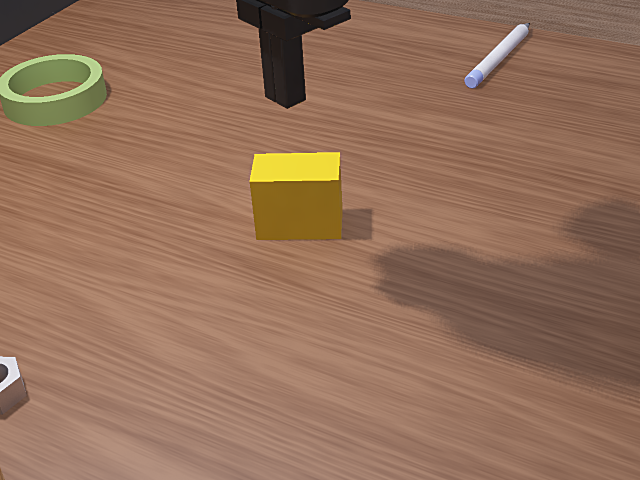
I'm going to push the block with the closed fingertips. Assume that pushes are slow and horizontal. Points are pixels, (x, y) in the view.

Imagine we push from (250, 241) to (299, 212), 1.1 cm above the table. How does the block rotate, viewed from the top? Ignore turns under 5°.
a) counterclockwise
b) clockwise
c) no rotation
b
